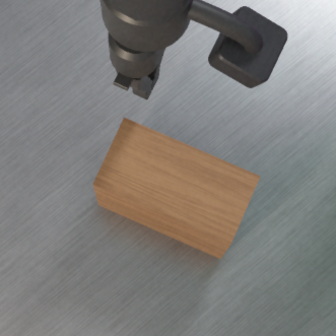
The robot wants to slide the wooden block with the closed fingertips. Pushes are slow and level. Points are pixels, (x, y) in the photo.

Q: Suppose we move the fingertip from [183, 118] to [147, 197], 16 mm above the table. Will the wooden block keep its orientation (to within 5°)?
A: No.
